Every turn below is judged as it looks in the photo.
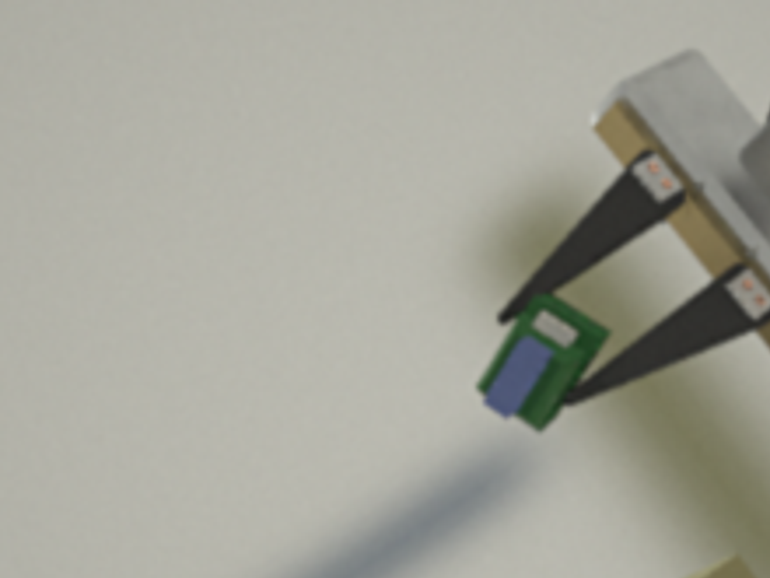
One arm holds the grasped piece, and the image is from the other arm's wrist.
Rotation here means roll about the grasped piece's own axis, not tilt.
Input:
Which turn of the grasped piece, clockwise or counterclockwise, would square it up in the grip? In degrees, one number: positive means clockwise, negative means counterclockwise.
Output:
19
